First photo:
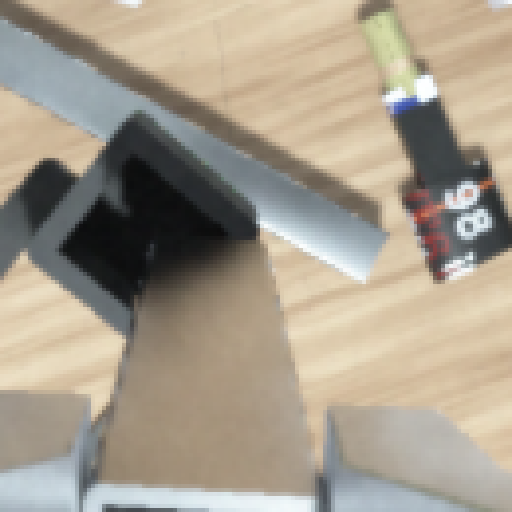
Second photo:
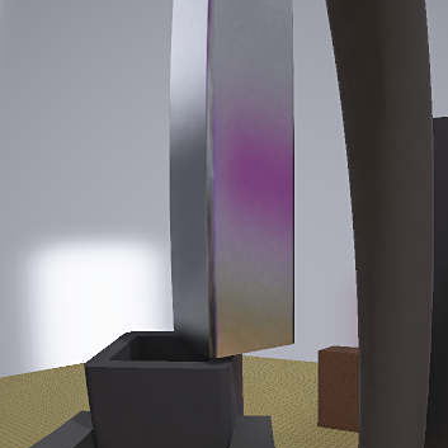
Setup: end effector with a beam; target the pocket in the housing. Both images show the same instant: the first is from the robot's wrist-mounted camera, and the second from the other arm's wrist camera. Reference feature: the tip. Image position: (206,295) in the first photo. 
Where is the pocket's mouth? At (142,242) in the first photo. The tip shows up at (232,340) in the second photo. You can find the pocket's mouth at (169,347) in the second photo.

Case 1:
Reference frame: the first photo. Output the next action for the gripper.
Roll the beam 36° clockwise, as seen from its tail end. Shift the beam 8 mm left and 7 mm up in the image. Then push it straight in.
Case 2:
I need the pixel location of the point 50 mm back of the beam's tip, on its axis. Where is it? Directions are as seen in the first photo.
(205,368)
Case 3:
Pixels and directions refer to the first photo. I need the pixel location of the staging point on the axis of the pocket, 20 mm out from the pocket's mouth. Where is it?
(135,262)
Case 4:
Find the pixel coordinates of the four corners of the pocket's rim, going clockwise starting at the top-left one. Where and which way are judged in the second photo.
(107,360), (137,335), (222,335), (209,361)
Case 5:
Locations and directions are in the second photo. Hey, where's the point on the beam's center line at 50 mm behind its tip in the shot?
(230,36)
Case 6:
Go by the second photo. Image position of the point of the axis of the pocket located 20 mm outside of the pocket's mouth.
(163,225)
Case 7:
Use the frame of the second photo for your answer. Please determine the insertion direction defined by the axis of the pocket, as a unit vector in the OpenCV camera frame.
[0.01, 0.98, 0.22]
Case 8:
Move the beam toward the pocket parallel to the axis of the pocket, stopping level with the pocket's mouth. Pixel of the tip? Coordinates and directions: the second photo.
(232,347)
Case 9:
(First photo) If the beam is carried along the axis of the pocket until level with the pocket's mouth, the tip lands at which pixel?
(206,294)
